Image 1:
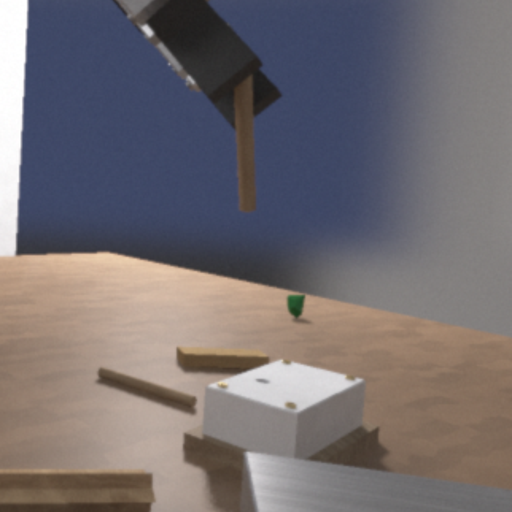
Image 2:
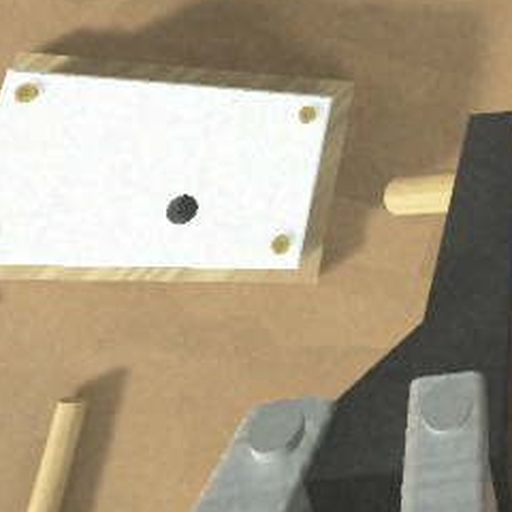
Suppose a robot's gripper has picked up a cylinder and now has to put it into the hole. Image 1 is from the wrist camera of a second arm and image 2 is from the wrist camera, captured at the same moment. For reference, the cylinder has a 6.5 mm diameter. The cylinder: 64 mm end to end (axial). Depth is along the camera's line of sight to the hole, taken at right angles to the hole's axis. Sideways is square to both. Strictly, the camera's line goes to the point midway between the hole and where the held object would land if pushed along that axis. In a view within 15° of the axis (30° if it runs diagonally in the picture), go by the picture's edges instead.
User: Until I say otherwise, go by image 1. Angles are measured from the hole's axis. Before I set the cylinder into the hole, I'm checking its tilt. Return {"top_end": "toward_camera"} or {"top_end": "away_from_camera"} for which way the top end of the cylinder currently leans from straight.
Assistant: {"top_end": "toward_camera"}
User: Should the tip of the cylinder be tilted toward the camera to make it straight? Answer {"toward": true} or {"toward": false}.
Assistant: {"toward": true}
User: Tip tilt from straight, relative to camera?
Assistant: 23.6° away from the camera.
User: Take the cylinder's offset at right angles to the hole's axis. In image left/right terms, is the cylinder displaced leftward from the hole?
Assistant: Yes
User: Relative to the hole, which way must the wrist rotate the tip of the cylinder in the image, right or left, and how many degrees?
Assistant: Left, 4.9 degrees
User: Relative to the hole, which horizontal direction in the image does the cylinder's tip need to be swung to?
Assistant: Left
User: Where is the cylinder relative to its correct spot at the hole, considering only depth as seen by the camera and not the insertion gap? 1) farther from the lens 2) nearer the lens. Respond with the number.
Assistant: 2
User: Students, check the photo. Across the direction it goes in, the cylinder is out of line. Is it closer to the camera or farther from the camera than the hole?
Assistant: Closer
